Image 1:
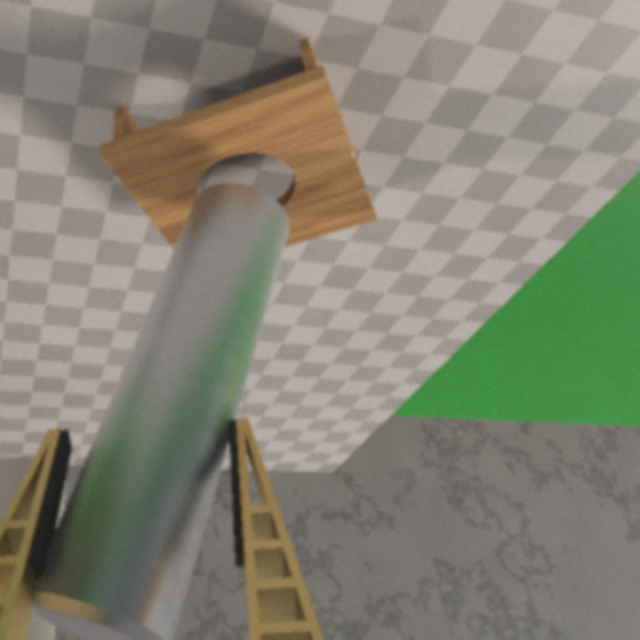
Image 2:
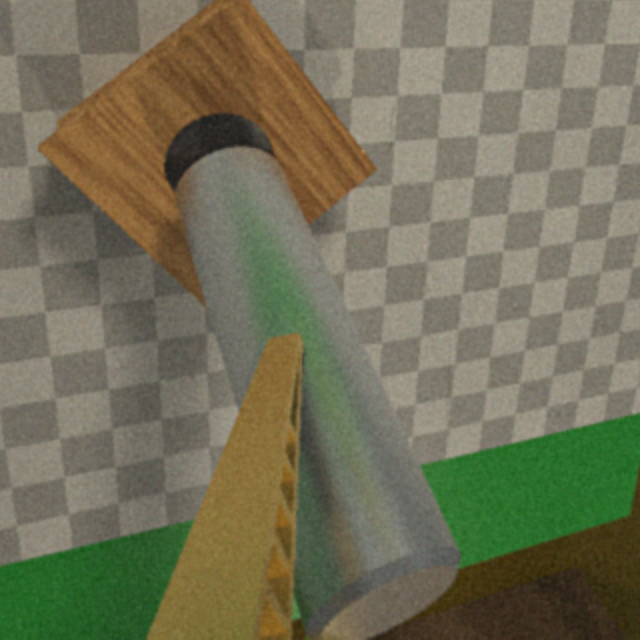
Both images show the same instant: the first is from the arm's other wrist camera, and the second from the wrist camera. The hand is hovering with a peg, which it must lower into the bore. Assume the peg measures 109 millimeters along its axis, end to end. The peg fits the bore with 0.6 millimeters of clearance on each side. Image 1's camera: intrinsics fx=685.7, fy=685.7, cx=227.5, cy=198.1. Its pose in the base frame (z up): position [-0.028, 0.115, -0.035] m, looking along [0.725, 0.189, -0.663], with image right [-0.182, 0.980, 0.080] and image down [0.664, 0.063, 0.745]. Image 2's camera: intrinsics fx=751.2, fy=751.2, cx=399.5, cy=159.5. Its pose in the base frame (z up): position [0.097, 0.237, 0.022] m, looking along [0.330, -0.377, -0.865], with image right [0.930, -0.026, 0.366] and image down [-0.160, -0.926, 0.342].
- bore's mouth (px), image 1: [246, 188]
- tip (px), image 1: [242, 213]
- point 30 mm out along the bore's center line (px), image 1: [257, 269]
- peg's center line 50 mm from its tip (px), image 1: [190, 362]
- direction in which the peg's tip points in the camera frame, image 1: [0.27, -0.71, 0.65]
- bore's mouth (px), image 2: [220, 165]
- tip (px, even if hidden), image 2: [229, 184]
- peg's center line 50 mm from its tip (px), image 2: [285, 333]
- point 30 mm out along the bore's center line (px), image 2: [240, 208]
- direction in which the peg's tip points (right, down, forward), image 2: [-0.40, -0.63, 0.67]
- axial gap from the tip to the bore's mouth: 9.8 mm
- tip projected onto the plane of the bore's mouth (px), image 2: [223, 171]
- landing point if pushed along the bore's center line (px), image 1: [239, 188]
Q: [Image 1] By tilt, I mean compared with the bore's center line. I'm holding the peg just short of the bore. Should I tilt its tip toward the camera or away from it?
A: Toward the camera.
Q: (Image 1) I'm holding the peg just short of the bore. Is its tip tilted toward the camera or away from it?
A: Away from the camera.
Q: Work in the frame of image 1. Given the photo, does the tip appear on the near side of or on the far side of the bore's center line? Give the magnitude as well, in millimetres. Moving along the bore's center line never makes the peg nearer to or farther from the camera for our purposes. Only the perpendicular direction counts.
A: near side, 0.3 mm
